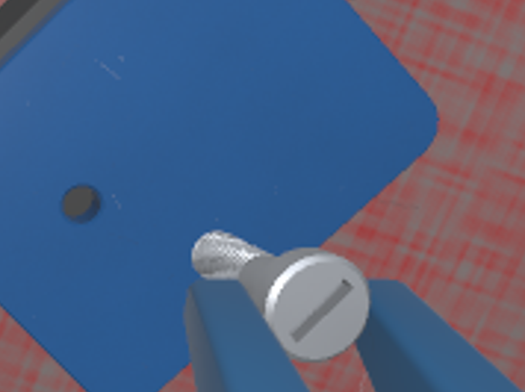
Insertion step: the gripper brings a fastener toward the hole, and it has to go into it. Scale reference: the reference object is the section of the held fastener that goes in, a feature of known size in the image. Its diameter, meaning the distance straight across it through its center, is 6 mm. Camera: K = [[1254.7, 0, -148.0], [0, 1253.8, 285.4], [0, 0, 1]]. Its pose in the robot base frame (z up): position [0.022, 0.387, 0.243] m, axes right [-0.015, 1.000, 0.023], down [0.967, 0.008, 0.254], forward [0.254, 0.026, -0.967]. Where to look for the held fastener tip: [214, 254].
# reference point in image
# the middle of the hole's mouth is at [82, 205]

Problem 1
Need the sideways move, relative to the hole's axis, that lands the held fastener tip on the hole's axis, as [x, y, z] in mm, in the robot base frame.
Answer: [7.2, -2.0, 0.0]

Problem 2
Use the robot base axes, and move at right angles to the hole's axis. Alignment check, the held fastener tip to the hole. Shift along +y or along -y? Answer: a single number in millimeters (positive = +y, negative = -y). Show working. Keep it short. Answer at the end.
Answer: Move right ≈ -2.1 mm, along [-0.01, 1.00, 0.00]
Move toward the bottom of the picture ≈ 7.2 mm, along [1.00, 0.01, 0.00]
y: -2.1 × 1.0 + 7.2 × 0.01 = -2.0 mm
Final answer: -2.0

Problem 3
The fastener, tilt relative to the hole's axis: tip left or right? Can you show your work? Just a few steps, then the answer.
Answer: Tip at [214, 254]
20 mm back along its center line: [293, 296]
If it were straight, that would be at [271, 298]
The difference has a component of 22.2 px right
At about 9.45 px/mm, that's 22.2 / 9.45 = 2.3 mm
Its tail end leans asin(2.3 / 20) = 7° that way, so its tip points left
Final answer: left

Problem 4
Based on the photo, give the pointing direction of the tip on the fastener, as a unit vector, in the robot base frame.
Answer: [0.01, -0.12, -0.99]

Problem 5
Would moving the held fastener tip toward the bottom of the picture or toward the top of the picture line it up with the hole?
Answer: down

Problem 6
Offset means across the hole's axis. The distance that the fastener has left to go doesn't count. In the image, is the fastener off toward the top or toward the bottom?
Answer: Top

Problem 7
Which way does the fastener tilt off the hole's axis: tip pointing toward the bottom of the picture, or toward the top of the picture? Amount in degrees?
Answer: 0°

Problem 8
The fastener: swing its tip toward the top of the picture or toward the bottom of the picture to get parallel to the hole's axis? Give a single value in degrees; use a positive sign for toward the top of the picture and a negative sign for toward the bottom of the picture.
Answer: 0

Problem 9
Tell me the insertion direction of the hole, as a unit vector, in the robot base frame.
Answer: [0.00, 0.00, -1.00]
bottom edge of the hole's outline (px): [81, 224]
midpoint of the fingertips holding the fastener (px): [289, 292]
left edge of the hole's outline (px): [63, 205]
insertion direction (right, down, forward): [-0.02, -0.25, 0.97]
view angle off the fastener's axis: 27°
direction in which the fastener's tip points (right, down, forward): [-0.14, -0.24, 0.96]
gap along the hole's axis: 67.3 mm
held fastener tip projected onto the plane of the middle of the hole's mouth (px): [96, 164]
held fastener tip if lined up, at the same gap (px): [192, 312]
